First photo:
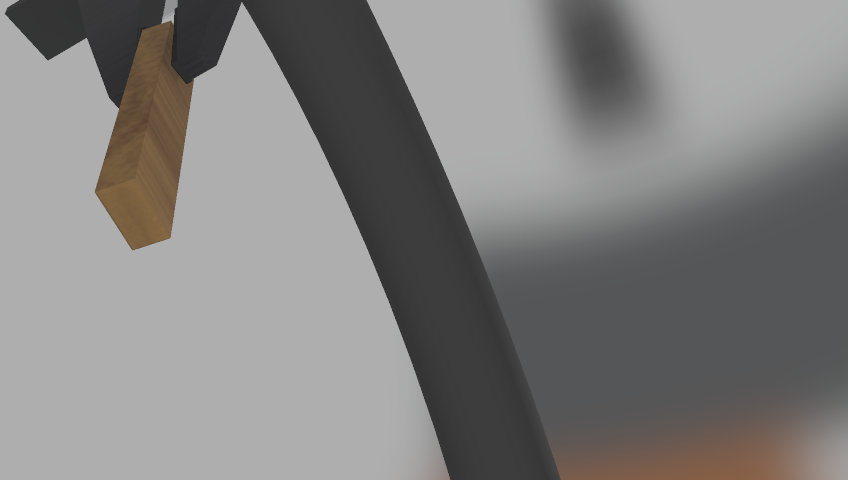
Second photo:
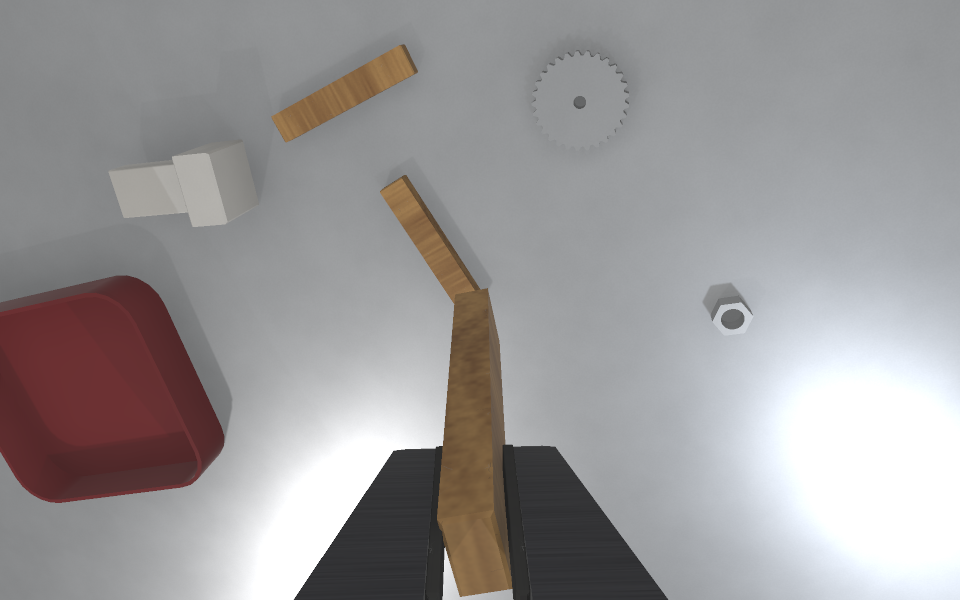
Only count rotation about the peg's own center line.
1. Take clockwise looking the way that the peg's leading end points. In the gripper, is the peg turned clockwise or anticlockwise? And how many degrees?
Anticlockwise, 10.9°

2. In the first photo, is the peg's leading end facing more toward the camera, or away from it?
Toward

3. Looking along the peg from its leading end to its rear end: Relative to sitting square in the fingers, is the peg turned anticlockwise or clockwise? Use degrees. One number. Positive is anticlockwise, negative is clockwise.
-10.9
